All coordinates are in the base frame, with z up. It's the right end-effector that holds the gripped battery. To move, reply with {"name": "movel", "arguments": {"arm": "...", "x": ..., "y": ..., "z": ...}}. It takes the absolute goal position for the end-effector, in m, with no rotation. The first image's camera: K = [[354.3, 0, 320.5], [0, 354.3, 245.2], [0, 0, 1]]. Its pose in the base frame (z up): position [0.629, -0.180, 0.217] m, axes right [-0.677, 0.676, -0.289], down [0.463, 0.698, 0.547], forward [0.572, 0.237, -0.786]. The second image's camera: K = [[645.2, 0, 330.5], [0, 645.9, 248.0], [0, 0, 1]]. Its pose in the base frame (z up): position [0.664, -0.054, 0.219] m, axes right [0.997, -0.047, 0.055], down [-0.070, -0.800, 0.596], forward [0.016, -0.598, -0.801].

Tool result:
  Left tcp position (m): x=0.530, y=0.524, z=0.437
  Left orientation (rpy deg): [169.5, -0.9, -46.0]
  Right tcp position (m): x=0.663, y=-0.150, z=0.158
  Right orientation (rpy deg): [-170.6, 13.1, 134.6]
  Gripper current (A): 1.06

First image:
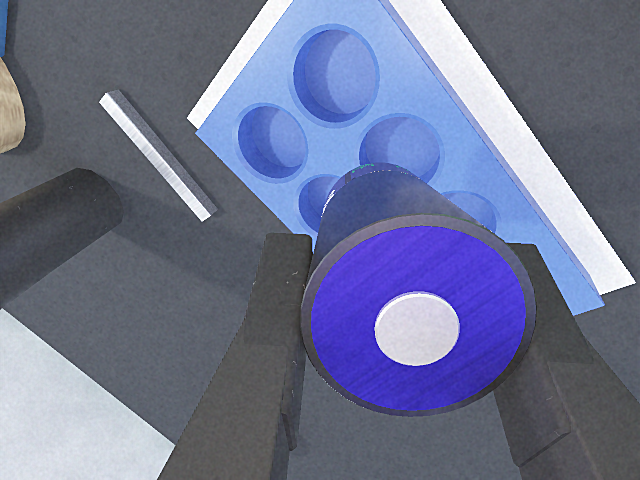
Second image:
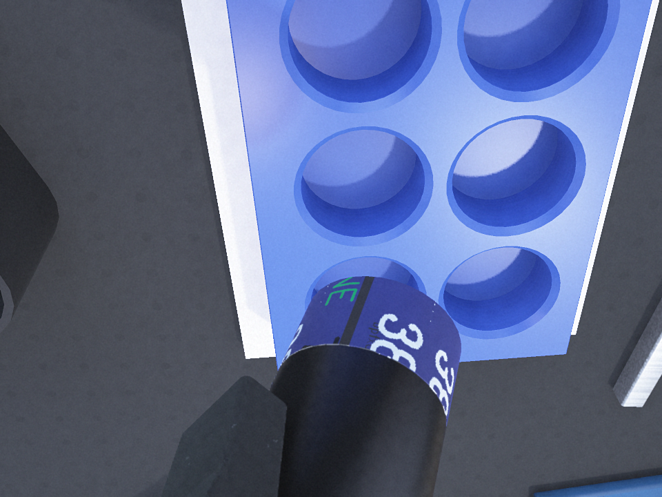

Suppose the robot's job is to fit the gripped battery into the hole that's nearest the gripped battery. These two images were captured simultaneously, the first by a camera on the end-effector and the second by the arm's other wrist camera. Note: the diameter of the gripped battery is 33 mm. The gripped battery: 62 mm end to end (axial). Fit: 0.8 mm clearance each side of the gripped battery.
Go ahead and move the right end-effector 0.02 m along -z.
{"name": "movel", "arguments": {"arm": "right", "x": 0.663, "y": -0.150, "z": 0.138}}
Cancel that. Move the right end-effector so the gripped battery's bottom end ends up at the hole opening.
{"name": "movel", "arguments": {"arm": "right", "x": 0.665, "y": -0.149, "z": 0.103}}
